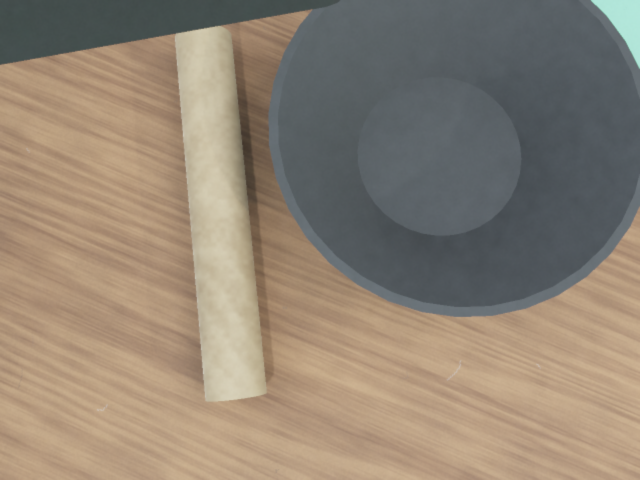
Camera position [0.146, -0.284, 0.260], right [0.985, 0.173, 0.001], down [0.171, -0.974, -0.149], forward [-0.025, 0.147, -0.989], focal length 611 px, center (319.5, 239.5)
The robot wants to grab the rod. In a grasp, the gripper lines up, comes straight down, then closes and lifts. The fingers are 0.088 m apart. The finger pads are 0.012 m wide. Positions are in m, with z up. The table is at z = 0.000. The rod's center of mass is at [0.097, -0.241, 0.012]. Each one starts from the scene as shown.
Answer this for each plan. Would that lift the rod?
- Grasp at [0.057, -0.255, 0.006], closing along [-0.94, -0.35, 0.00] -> No.
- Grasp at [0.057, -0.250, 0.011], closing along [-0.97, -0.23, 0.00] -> No.
